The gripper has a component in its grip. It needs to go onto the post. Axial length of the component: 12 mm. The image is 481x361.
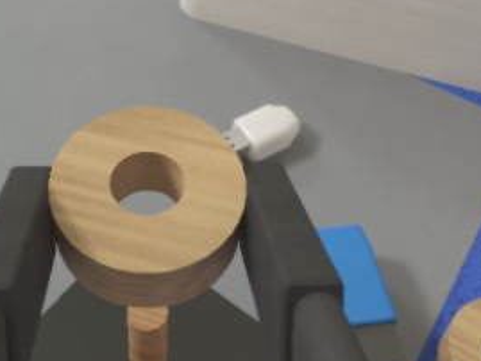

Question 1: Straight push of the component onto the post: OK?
Yes. It's lined up and straight, so guide it straight on.

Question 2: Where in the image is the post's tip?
(147, 310)

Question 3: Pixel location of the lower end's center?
(147, 220)

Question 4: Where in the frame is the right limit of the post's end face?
(167, 310)

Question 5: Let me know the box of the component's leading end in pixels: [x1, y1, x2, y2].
[54, 146, 240, 308]

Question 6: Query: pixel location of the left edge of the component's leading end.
(55, 222)

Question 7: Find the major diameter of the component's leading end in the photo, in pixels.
185 px

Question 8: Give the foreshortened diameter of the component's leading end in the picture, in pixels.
161 px

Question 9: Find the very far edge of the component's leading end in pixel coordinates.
(146, 146)

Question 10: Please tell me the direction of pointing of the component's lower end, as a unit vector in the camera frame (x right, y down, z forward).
[0.00, 0.71, 0.71]

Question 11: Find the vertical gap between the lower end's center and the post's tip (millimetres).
33 mm

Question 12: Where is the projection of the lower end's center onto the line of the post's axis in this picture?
(146, 225)

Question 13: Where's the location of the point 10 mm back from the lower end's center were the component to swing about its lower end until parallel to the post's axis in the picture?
(147, 188)

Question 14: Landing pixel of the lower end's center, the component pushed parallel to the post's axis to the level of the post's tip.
(148, 306)
